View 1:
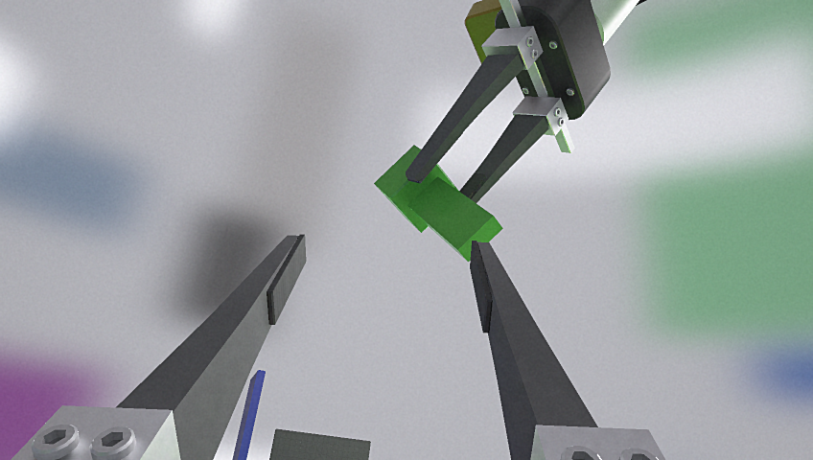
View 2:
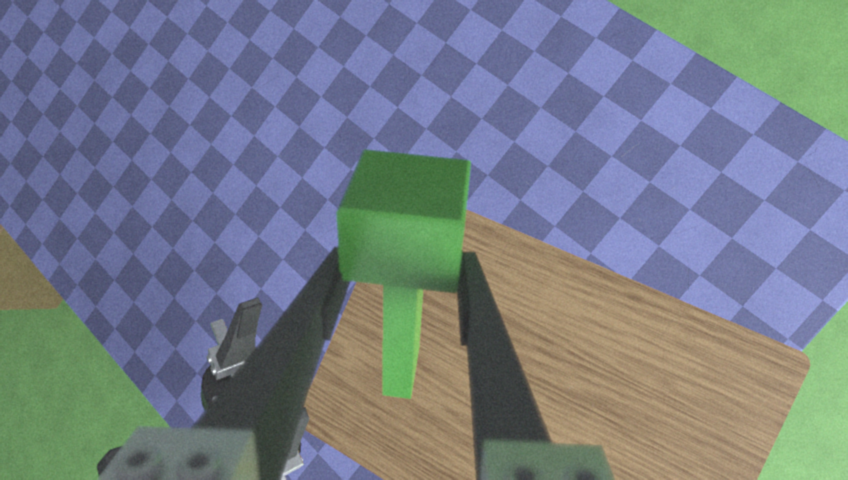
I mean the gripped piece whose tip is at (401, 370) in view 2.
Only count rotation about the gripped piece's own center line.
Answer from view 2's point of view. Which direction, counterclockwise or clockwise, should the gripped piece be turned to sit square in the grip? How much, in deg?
Counterclockwise, 5 degrees
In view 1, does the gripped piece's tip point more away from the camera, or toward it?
Toward
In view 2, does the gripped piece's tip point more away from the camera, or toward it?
Away
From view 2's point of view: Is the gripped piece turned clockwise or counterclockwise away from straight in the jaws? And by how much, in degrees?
Clockwise, 5 degrees
